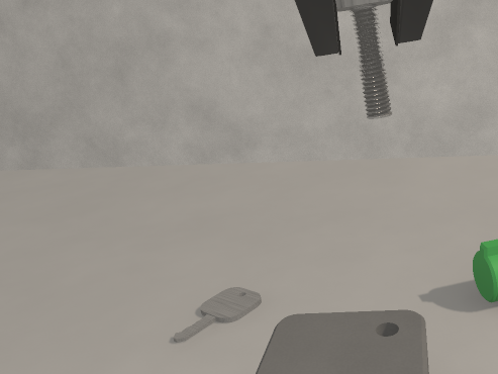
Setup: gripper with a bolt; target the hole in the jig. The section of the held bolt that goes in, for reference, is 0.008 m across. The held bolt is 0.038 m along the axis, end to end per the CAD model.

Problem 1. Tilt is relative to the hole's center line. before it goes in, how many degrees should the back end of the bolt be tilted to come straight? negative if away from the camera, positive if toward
+3°

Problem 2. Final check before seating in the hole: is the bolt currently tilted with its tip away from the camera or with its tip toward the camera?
It is tilted with its tip 3° toward the camera.

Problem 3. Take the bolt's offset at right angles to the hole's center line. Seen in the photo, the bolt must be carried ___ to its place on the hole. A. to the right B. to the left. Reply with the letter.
B

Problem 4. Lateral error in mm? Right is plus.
3.8 mm

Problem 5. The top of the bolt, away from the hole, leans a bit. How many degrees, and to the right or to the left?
3° to the left

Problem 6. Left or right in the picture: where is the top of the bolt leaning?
Left

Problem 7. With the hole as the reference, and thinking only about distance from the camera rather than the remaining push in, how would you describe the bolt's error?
Closer to the camera than the target

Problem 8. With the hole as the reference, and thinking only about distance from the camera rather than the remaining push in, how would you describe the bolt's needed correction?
Further from the camera
